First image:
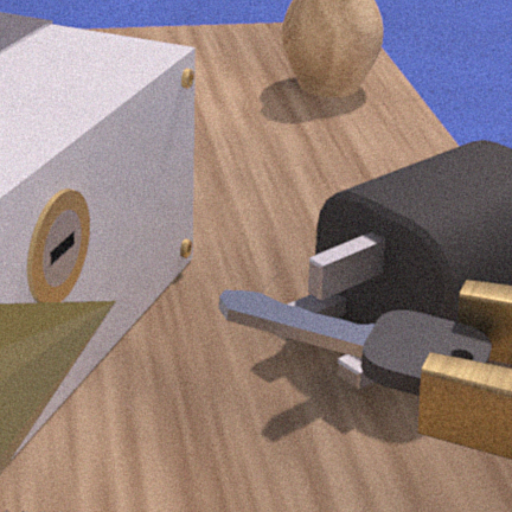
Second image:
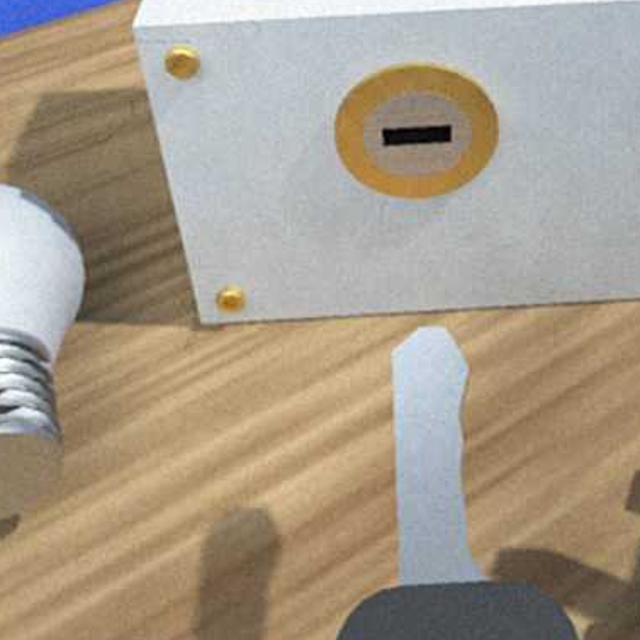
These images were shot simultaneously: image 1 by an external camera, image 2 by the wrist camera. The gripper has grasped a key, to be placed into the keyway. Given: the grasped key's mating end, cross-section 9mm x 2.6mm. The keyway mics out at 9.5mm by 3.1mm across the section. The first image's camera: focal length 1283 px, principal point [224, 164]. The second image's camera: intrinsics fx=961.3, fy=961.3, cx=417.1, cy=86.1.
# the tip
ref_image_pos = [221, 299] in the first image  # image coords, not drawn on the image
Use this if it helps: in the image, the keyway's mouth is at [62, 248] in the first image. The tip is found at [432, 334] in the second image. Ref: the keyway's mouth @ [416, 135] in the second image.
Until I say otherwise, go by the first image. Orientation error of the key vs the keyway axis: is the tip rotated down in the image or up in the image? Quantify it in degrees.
up, 2.1°
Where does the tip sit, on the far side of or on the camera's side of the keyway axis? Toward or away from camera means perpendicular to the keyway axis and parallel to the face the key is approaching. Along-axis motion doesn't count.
far side
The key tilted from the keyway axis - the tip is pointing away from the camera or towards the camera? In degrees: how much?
towards, 1.5°
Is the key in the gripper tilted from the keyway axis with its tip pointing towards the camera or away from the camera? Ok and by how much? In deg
towards, 1.5°
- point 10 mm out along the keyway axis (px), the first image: [109, 258]
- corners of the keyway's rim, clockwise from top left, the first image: [49, 252], [74, 230], [74, 244], [50, 266]
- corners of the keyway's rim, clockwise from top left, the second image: [381, 128], [451, 124], [451, 142], [383, 146]
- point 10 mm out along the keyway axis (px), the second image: [420, 181]
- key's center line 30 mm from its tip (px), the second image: [453, 611]
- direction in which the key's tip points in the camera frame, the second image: [-0.05, -0.59, 0.81]
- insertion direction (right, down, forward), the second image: [-0.04, -0.55, 0.83]
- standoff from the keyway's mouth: 33.0 mm
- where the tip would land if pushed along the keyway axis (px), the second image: [418, 153]
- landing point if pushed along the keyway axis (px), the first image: [63, 262]
